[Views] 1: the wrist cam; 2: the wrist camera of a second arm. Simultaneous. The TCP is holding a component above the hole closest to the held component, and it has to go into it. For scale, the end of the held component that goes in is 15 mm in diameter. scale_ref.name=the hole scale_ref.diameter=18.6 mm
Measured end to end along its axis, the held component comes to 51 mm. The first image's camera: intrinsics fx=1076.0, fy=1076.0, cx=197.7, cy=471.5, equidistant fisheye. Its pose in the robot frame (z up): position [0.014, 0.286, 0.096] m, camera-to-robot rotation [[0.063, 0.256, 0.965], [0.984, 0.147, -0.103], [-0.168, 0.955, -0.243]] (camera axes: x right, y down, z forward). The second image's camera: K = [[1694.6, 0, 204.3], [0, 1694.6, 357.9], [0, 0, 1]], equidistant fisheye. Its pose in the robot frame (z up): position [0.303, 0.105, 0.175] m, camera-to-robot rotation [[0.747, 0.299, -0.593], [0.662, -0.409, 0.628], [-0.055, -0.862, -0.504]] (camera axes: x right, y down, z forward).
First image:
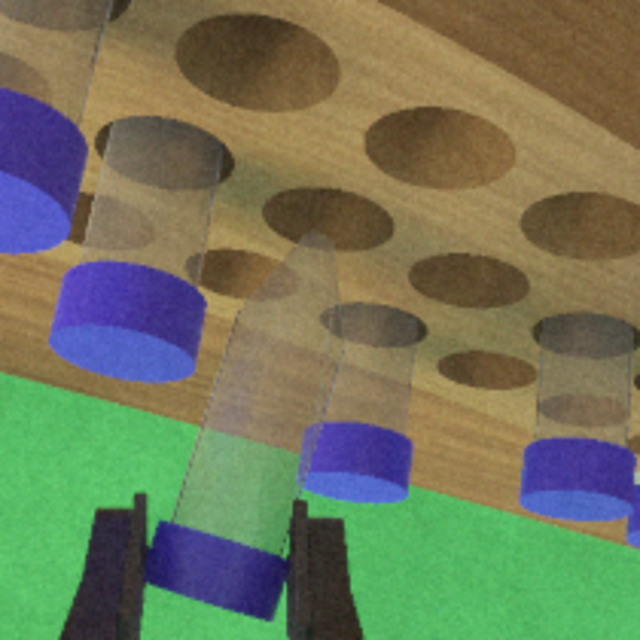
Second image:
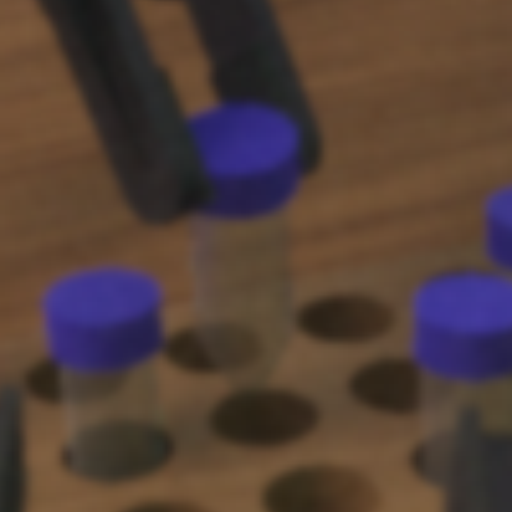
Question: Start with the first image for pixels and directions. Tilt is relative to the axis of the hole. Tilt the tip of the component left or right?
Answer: Left

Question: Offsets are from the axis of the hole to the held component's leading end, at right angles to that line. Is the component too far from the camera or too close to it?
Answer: Too close to the camera, by 2.7 mm.

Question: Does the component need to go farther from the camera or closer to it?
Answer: Farther from the camera, by 2.7 mm.

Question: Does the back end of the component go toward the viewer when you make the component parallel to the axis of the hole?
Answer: yes

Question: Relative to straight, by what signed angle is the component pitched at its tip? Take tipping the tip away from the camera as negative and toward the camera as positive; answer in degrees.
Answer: +8°

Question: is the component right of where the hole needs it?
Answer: no
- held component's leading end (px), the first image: (319, 238)
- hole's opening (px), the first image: (328, 221)
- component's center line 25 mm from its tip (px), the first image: (265, 412)
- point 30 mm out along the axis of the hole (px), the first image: (298, 424)
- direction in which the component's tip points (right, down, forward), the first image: [0.30, -0.95, 0.09]
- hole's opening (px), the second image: (263, 417)
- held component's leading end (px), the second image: (247, 392)
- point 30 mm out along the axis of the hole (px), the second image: (256, 255)
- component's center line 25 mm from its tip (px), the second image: (242, 275)
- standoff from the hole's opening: 4.2 mm
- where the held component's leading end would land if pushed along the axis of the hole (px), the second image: (248, 413)
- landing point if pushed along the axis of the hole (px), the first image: (323, 211)

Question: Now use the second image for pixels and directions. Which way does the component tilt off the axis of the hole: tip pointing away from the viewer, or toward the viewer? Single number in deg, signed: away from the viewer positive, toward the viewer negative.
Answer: 12

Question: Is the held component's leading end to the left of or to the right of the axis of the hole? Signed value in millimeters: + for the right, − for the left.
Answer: -2.5

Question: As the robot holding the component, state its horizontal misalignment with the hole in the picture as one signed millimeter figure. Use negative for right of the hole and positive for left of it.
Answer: +2.5 mm
